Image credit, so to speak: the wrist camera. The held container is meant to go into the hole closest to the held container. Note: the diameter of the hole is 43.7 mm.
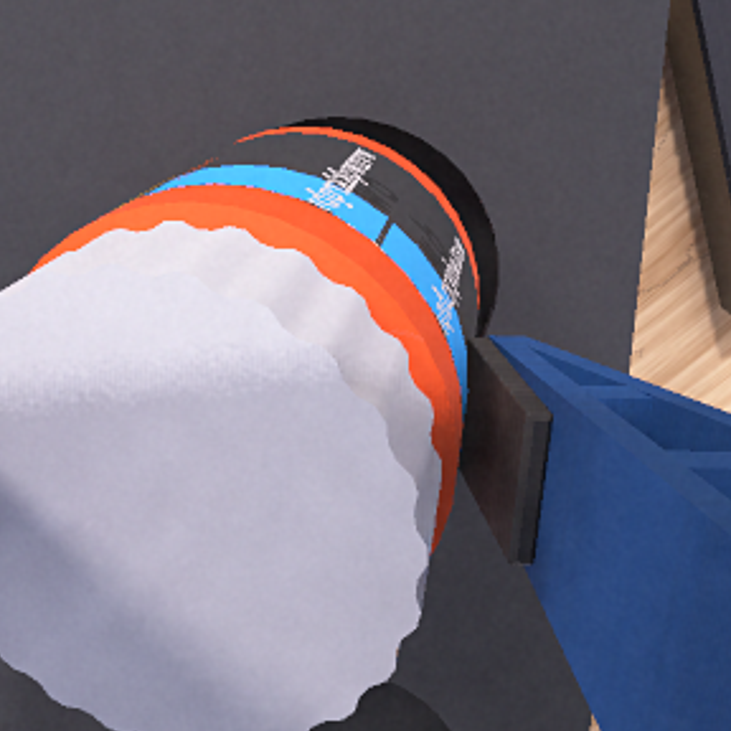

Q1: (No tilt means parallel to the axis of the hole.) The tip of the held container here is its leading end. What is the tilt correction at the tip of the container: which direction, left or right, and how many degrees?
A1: Left, 11°

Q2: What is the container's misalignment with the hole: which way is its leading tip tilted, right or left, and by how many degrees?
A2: Right, 11 degrees

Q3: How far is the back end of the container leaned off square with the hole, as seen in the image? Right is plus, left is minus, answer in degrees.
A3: -11°

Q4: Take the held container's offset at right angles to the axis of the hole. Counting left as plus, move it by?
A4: -3.1 mm

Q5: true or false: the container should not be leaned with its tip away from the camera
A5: false

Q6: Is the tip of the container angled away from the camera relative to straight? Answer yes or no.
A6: no

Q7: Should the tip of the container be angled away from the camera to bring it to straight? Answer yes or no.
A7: yes
